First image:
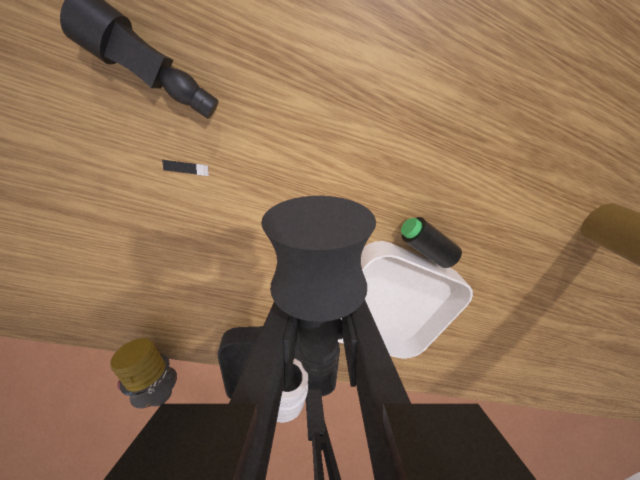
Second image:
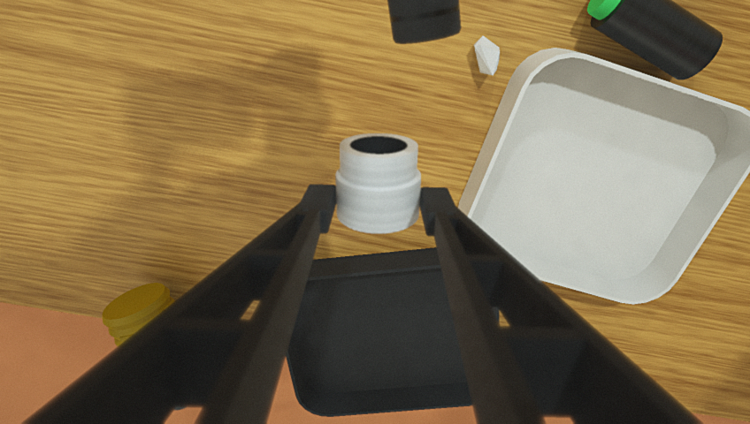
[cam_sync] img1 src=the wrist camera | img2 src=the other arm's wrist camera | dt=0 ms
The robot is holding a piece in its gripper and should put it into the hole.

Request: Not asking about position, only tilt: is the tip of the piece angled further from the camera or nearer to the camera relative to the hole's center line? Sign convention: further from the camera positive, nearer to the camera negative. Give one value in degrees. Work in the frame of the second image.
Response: 1

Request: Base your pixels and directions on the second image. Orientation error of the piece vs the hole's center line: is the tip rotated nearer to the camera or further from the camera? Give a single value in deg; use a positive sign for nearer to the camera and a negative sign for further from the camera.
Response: -1

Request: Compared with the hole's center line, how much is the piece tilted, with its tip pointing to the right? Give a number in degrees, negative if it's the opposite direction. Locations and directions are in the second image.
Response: 10

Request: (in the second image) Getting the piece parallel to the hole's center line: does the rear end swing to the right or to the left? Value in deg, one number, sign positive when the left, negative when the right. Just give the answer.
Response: -10

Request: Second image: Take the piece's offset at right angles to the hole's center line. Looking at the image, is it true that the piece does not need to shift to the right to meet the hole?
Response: Yes

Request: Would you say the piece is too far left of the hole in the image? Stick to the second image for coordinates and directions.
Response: No

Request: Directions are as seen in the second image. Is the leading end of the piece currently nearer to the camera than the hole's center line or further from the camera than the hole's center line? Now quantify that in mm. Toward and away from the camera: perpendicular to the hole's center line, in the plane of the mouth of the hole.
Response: Nearer, 11.5 mm

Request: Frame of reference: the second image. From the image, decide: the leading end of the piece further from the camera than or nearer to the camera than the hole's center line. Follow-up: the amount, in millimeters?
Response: Nearer, 11.5 mm
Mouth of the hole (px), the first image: x=287, y=376
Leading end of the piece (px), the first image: x=319, y=360
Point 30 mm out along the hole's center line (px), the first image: x=293, y=344
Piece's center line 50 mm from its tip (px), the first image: x=318, y=285
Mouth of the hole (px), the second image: x=378, y=144
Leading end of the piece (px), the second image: x=427, y=36
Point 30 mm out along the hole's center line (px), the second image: x=380, y=46
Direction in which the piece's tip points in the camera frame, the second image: [0.17, 0.88, 0.44]
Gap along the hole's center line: 34.1 mm
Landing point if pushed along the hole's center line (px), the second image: x=420, y=158
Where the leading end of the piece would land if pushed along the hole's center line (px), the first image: x=308, y=397
